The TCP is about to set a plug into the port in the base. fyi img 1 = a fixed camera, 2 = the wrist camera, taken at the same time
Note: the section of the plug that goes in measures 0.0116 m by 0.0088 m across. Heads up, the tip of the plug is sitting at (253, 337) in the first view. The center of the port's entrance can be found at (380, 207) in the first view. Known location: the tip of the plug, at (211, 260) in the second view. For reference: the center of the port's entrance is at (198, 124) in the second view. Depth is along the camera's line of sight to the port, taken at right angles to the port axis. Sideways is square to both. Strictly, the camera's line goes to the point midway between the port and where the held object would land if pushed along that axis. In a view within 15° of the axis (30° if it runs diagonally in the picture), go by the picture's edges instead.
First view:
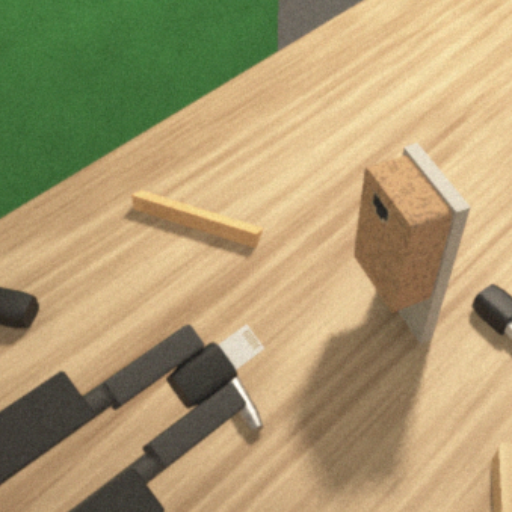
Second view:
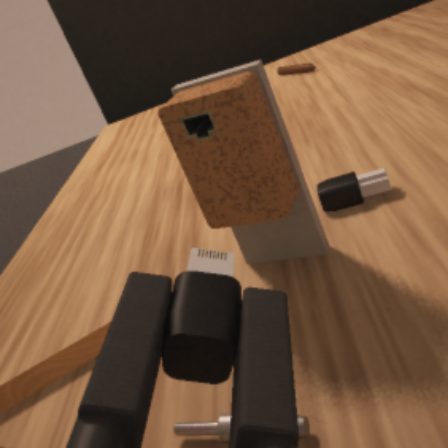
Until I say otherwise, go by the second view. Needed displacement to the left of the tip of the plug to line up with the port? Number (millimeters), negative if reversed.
+29.5
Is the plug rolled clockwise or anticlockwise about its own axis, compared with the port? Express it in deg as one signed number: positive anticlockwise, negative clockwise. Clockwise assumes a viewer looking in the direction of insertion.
-29
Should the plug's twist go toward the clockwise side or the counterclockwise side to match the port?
counterclockwise
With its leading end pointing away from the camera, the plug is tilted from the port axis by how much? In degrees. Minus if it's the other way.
+14
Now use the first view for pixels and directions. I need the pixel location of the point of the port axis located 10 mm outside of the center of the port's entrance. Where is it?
(359, 214)
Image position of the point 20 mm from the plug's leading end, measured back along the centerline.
(212, 367)
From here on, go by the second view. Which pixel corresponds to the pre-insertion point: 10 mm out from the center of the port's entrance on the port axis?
(188, 135)
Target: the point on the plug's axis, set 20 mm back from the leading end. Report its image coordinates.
(204, 308)
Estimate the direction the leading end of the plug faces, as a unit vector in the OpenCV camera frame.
[0.03, -0.37, 0.93]
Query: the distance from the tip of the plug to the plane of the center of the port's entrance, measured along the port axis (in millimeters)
70.4
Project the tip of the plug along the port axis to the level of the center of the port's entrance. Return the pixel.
(276, 146)
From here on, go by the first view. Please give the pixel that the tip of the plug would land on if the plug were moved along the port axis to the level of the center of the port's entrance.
(409, 279)
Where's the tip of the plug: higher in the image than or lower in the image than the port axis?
lower
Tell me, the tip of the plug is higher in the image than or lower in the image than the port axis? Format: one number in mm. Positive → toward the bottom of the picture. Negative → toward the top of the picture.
+32.3
